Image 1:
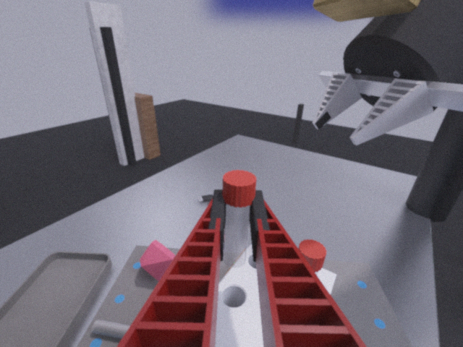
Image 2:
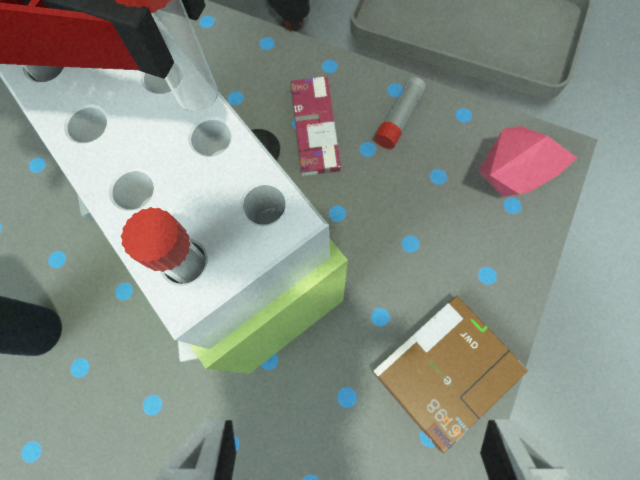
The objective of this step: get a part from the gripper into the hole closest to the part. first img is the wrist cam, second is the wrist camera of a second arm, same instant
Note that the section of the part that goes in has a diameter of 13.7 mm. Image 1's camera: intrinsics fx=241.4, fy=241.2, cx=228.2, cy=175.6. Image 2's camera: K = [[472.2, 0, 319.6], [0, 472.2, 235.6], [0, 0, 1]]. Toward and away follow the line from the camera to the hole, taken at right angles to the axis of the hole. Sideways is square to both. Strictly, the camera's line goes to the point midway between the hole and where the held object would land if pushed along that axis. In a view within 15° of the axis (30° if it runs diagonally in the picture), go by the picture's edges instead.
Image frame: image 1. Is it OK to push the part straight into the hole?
No. Shift the part 3.5 mm toward the camera. Then push it straight in.
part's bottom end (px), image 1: (234, 259)
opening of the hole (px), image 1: (233, 295)
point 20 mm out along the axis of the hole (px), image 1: (234, 274)
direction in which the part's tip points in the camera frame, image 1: [-0.03, 0.88, 0.48]
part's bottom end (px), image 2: (198, 95)
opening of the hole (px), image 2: (210, 136)
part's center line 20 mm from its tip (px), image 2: (179, 55)
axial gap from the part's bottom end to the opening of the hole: 29.4 mm
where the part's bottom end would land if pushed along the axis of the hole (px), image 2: (218, 138)
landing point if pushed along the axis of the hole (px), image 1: (233, 290)
